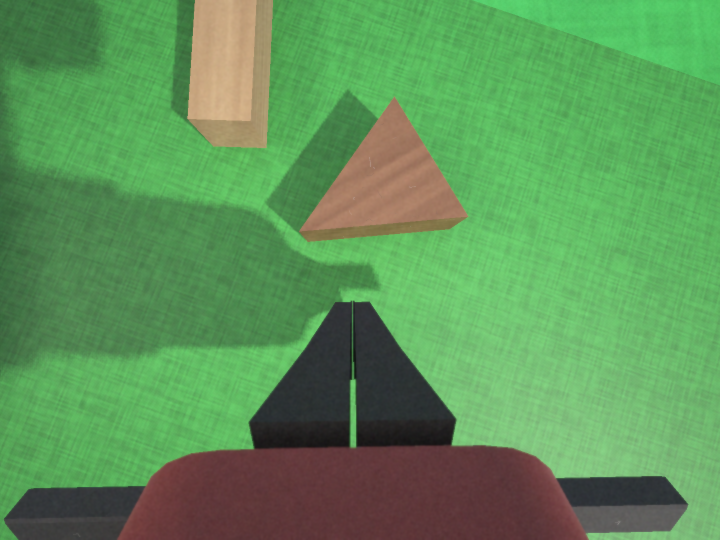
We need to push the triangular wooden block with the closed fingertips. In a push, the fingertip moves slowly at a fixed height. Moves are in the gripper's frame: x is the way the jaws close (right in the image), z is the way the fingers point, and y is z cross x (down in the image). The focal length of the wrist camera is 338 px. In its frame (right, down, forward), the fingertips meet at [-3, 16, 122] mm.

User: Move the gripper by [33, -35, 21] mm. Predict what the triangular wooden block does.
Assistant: It slides, and turns counterclockwise by about 25° (seen from above).

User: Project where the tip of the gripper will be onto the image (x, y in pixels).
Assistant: [440, 203]

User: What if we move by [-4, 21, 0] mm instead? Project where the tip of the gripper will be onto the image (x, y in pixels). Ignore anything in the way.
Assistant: [343, 359]

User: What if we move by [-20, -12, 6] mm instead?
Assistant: [297, 276]
